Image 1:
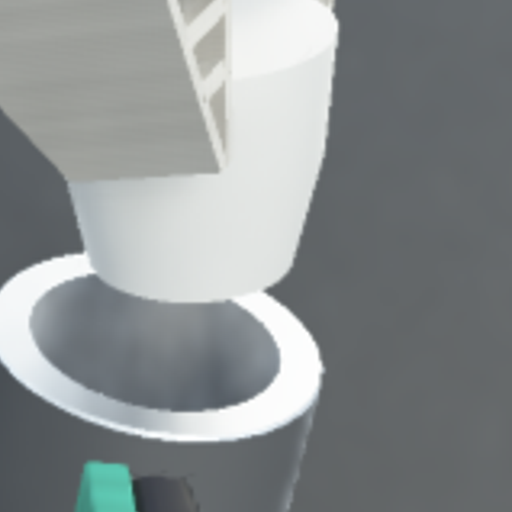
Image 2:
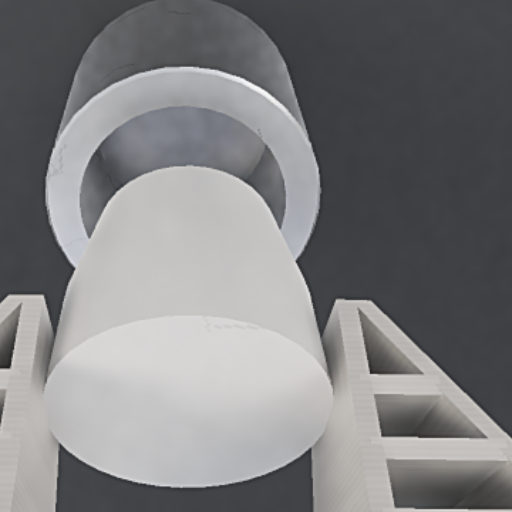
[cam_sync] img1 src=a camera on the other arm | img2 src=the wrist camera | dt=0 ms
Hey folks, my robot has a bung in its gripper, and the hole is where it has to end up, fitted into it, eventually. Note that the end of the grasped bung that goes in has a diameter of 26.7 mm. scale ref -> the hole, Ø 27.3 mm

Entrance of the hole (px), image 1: [154, 338]
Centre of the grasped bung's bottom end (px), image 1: [189, 255]
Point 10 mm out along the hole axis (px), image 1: [171, 259]
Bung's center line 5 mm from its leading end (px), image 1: [190, 212]
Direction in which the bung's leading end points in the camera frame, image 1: [0.08, 0.88, 0.46]
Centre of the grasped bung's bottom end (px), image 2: [186, 239]
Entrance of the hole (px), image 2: [182, 207]
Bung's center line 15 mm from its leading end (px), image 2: [187, 333]
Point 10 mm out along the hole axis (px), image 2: [182, 247]
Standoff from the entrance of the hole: 11 mm
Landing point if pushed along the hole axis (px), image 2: [185, 194]
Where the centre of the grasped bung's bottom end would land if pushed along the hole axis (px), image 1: [170, 345]
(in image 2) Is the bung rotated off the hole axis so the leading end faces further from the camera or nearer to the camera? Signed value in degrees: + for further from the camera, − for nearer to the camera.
-11
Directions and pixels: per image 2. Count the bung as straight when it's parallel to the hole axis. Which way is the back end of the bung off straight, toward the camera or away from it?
Away from the camera, by 11°.
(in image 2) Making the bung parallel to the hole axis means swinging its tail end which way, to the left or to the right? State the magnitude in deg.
0°
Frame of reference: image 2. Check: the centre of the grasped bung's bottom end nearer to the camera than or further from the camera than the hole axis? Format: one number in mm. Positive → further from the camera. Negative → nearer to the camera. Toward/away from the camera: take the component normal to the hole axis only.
-2
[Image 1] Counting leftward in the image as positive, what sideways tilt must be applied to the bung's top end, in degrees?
-10°
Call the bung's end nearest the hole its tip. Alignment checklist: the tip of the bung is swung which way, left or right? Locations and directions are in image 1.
right
